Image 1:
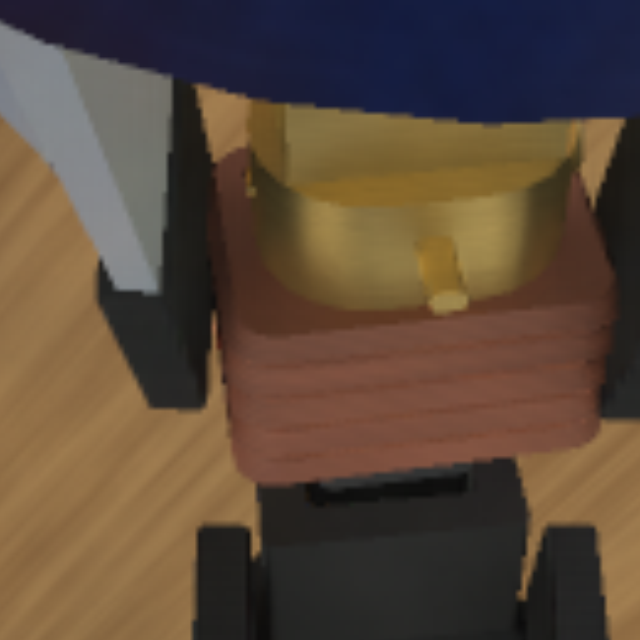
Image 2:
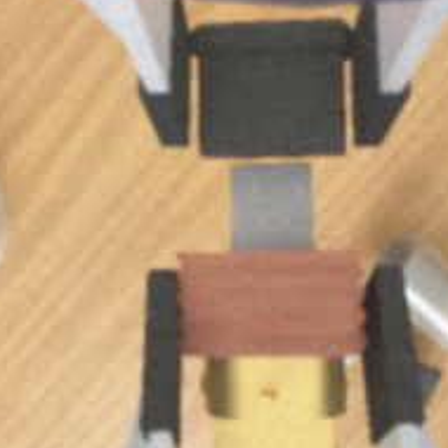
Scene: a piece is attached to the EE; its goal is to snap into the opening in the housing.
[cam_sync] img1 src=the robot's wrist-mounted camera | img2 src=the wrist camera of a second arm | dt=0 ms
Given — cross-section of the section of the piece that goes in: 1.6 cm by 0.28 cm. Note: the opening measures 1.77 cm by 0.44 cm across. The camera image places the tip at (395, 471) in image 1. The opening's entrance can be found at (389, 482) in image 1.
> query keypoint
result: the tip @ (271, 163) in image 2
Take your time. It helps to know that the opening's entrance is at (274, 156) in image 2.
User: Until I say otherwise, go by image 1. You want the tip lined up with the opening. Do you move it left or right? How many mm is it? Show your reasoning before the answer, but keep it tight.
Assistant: Tip at (395, 471), opening at (389, 482)
Gap along the axis ≈ 1.4 mm
Pushed straight in, it lands at (395, 480)
Its miss has a component of 6.3 px right
Scale that way ≈ 9.41 px/mm
Offset = 6.3 / 9.41 = 0.7 mm
So: 0.7 mm left

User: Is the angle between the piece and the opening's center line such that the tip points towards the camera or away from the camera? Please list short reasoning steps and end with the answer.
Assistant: If it were straight, the piece would be seen about 42° from end-on
It's seen about 38° from end-on
Its back end leans 42 - 38 = 4° towards the camera, so its tip points away from the camera
So: Away

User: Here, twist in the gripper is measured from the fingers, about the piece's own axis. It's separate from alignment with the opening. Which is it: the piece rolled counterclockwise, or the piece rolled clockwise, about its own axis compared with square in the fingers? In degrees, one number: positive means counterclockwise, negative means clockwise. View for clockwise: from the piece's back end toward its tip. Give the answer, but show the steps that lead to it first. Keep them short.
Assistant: Across its tip, its midline runs from (324, 480) to (466, 463)
Square in the fingers, that would run from (323, 470) to (467, 473)
So it's rolled about 11° counterclockwise
So: 11

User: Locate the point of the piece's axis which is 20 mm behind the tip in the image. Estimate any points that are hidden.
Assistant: (401, 342)

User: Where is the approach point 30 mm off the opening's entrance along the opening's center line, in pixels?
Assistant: (394, 263)

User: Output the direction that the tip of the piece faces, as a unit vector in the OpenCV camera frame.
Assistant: [-0.01, 0.62, 0.78]

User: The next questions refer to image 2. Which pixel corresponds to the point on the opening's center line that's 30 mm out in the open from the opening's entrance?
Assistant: (278, 309)

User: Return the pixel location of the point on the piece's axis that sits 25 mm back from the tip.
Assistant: (273, 291)

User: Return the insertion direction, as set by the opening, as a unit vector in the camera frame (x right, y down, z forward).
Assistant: [-0.02, -1.00, 0.05]

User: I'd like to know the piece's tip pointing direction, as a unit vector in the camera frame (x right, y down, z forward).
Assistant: [-0.02, -0.99, 0.13]

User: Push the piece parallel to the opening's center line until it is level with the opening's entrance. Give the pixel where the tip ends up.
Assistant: (271, 156)
